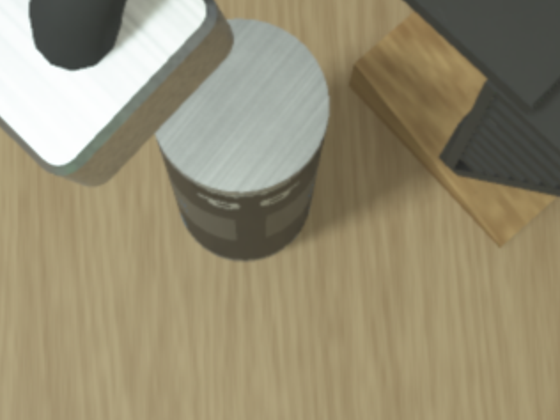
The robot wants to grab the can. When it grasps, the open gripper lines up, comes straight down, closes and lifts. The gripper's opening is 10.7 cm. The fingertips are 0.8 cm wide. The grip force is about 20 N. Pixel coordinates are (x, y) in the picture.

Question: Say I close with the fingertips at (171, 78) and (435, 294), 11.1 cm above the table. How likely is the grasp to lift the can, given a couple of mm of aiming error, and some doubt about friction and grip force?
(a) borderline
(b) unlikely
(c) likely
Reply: a
